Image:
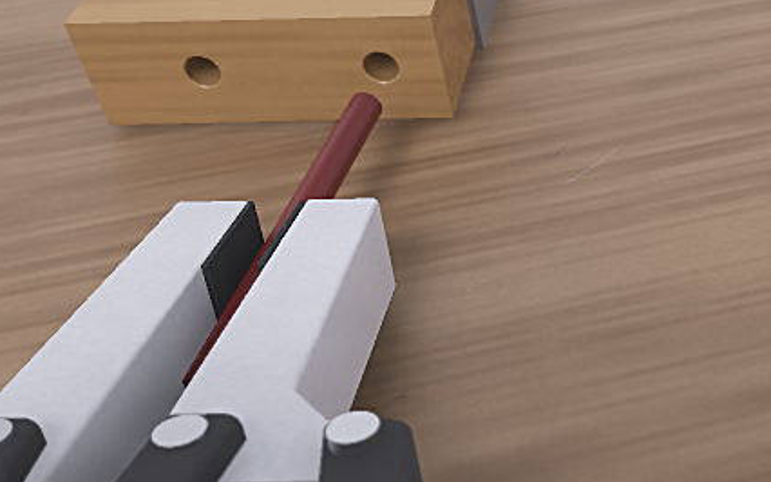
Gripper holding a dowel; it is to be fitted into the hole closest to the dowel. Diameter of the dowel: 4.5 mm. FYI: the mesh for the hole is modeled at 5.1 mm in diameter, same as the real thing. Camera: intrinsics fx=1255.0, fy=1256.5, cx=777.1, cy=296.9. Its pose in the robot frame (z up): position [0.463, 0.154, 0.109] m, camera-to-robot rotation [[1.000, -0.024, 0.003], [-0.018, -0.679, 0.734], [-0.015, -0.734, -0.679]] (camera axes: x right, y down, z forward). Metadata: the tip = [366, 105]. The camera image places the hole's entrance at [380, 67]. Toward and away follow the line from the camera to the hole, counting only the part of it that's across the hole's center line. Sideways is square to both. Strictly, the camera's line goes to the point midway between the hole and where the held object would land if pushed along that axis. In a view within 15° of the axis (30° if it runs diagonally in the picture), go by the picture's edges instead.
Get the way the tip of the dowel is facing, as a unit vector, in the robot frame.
[0.10, 0.99, 0.00]
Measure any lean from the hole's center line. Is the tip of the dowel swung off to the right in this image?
Yes.
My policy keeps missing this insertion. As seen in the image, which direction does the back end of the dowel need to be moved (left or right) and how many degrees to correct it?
Right, 5.3 degrees
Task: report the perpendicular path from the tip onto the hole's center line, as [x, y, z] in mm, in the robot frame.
[0.0, 0.0, 0.1]
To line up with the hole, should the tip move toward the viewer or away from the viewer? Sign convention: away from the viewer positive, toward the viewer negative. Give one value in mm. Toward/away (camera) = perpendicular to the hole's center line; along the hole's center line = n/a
0
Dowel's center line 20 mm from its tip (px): [316, 192]
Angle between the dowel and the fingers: 12.2°
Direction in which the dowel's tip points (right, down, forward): [0.09, -0.67, 0.73]
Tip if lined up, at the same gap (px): [366, 105]
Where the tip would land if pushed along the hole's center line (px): [381, 68]
